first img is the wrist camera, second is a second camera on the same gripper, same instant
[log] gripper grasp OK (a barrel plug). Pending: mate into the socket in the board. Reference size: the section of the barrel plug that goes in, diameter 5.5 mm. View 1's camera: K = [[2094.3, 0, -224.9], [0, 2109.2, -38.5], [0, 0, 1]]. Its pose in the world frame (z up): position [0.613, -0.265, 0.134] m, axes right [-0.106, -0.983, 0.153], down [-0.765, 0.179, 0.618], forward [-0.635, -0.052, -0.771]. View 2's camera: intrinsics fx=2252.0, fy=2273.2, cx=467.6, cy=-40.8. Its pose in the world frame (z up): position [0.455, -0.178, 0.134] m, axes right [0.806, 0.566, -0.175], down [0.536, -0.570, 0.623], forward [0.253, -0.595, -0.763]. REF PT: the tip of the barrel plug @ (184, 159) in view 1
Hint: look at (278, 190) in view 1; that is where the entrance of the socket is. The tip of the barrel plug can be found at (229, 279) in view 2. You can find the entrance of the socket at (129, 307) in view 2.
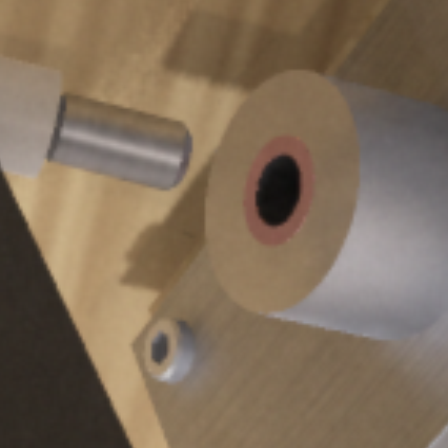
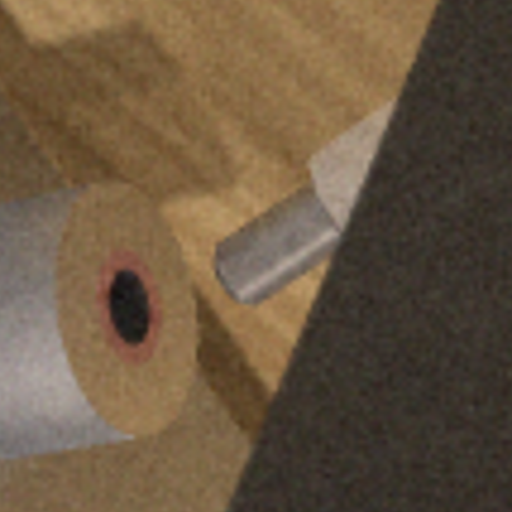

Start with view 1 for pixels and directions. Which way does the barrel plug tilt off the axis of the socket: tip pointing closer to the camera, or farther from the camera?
Closer

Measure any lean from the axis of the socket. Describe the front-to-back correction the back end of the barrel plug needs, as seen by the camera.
Leaning toward the camera

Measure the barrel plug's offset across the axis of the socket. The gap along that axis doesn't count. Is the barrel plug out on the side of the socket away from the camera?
Yes

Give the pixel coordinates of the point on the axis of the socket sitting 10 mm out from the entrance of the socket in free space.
(172, 164)

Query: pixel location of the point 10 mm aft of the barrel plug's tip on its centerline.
(58, 127)

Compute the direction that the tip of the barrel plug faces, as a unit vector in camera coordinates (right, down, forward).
[0.97, 0.24, 0.00]

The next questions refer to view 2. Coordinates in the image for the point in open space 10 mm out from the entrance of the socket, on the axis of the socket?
(242, 285)

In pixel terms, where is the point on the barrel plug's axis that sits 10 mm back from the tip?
(335, 209)

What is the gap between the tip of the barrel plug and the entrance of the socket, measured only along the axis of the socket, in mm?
8.6

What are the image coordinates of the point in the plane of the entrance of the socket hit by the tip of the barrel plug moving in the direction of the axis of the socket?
(133, 298)

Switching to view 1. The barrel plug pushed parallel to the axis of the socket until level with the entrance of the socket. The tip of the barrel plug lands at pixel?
(274, 181)

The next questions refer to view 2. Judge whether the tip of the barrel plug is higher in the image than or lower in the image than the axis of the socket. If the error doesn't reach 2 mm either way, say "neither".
neither

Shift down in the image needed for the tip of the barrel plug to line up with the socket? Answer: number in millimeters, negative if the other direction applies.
0.6
